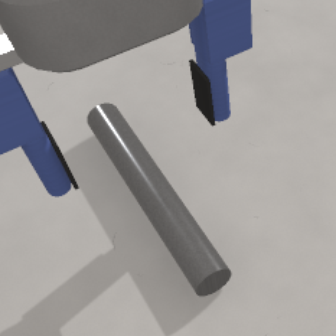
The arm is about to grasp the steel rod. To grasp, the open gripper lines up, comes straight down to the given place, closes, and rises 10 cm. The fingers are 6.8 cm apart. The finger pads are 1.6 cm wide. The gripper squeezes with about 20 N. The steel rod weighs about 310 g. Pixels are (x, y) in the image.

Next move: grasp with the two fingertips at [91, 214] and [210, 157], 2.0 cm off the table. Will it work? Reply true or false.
false
